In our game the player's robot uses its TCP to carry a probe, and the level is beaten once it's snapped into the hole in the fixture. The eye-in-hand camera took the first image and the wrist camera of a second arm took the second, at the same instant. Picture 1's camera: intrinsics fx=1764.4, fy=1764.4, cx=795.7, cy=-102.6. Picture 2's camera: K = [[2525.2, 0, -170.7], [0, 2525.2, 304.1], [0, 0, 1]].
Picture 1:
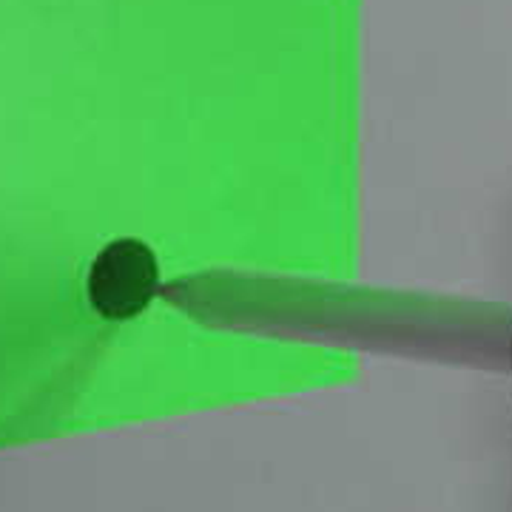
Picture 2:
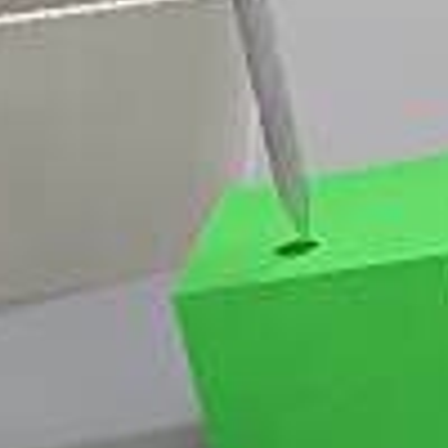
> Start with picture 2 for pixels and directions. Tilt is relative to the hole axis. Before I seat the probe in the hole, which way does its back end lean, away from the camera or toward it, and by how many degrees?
Toward the camera, by 3 degrees.
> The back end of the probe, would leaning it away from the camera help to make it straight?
Yes
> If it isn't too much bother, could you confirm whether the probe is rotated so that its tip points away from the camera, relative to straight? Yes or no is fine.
Yes
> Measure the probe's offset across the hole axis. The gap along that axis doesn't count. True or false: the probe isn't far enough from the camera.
True
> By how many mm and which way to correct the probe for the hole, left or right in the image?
1.4 mm left
